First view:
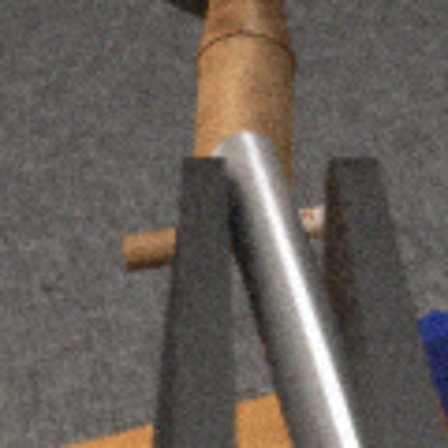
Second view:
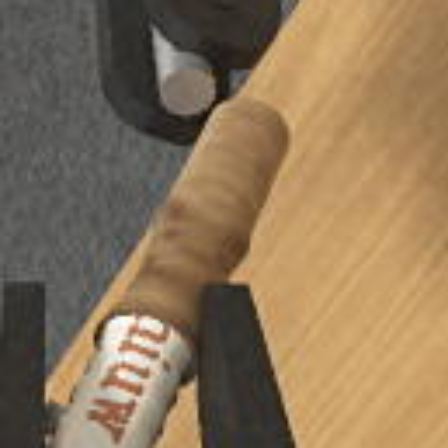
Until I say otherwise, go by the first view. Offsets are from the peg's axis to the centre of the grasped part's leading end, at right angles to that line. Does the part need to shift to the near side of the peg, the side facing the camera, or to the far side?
near
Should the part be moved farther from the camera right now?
No
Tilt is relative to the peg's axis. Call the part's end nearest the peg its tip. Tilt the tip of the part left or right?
Right
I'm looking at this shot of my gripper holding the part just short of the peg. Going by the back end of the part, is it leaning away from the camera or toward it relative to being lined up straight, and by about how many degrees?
Toward the camera, 16°
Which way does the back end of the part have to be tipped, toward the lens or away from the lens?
Away from the lens
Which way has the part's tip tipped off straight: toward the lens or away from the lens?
Away from the lens, by 16°.
